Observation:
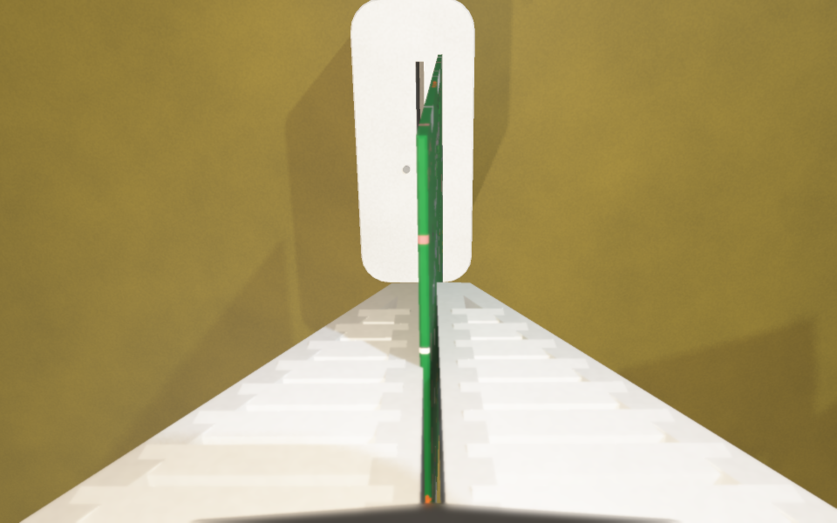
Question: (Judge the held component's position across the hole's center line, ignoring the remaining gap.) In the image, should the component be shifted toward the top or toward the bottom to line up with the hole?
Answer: Toward the bottom
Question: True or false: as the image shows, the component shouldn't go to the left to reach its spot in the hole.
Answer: False
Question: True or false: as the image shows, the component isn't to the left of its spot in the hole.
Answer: True
